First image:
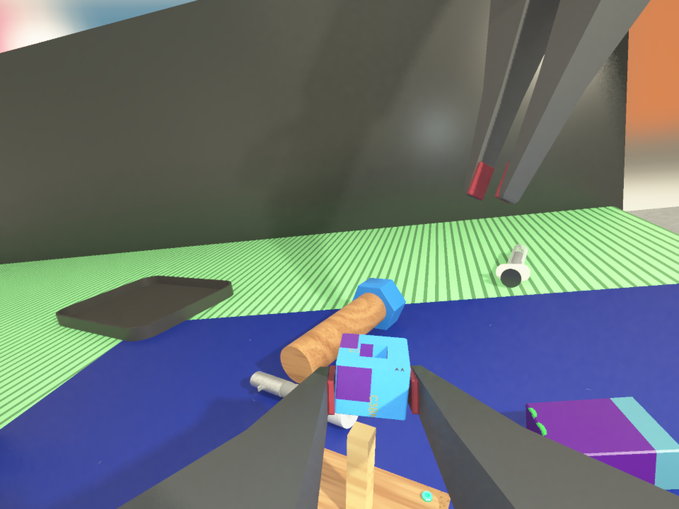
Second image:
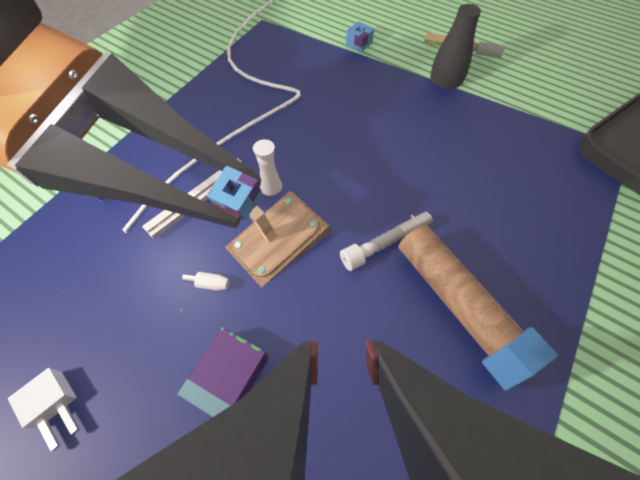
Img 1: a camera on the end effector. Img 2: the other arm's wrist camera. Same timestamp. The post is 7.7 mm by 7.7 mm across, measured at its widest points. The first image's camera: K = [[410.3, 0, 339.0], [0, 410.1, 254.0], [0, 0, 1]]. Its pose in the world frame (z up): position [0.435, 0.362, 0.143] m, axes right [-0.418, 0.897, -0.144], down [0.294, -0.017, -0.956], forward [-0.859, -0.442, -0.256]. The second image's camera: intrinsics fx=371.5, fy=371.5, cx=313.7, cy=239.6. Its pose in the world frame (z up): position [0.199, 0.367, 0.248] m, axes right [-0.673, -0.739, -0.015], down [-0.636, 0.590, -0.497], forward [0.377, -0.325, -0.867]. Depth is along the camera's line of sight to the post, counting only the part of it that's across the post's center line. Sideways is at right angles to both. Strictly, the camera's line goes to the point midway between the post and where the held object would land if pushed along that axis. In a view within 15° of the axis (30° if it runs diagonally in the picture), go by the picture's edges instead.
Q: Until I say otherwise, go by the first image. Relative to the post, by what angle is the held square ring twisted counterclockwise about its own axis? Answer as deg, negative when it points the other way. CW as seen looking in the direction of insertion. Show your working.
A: Across its leading end, its midline runs from (337, 393) to (404, 399)
Matched to the post, that would run from (340, 387) to (402, 406)
So it's rolled about 19° counterclockwise
Answer: 19
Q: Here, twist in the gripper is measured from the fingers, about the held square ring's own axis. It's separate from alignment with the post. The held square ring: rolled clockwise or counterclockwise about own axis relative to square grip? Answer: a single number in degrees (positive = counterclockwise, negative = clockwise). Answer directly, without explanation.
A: -5
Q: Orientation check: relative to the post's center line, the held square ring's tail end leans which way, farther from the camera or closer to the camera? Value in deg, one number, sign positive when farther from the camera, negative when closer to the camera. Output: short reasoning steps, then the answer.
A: Leading end at (370, 396)
10 mm back along its center line: (372, 368)
If it were straight, that would be at (371, 370)
The difference has a component of 1.5 px farther from the camera
At about 1.87 px/mm, that's 1.5 / 1.87 = 0.8 mm
Its tail end leans asin(0.8 / 10) = 5° that way, so its leading end points closer to the camera
Answer: 5
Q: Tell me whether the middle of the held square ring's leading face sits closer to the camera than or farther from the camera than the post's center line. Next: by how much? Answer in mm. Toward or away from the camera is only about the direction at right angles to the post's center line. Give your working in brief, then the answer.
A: The first image: leading end at (370, 396), post at (361, 431)
The second image: leading end at (239, 200), post at (256, 213)
Let g be the gap along the axis, d the offset away from the first image's camera, and s the offset to the right in the first image
s ≈ 2.5 mm
In the first image it looks 10.6 mm out along the axis: 0.74 g + 0.67 d - 0.01 s = 10.6
In the second image it looks 11.9 mm out along the axis: 0.53 g - 0.72 d - 0.44 s = 11.9
Solving: g = 18.4 mm, d = -4.5 mm
Answer: closer, 4.5 mm
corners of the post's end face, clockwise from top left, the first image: (355, 421), (376, 427), (368, 442), (347, 435)
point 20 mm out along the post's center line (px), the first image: (363, 383)
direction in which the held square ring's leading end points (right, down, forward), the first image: [-0.04, 0.97, 0.25]
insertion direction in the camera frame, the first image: [-0.01, 0.95, 0.33]
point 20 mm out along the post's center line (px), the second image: (246, 198)
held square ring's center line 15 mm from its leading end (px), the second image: (232, 188)
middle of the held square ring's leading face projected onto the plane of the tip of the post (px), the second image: (248, 213)
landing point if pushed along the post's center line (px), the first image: (368, 441)
